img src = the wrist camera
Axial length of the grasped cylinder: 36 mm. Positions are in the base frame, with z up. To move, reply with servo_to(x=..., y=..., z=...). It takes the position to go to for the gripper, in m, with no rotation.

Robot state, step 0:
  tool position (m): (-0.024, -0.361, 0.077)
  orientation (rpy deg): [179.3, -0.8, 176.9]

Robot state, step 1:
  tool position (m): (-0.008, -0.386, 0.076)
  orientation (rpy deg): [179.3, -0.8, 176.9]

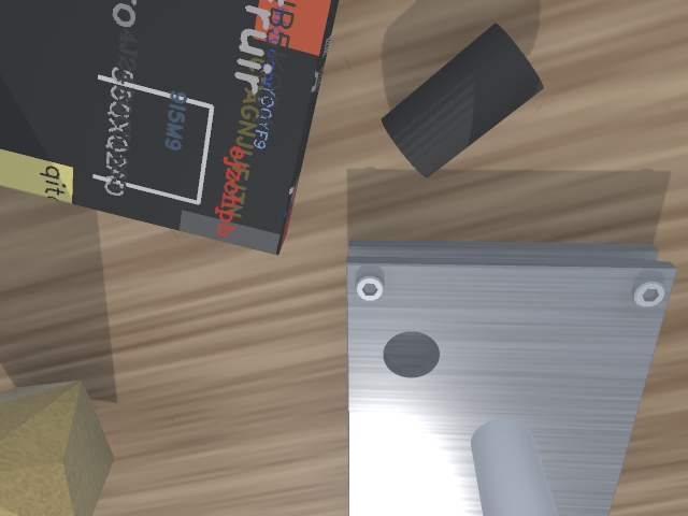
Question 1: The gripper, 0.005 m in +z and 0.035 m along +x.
servo_to(x=0.027, y=-0.386, z=0.081)
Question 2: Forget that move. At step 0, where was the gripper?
(-0.024, -0.361, 0.077)
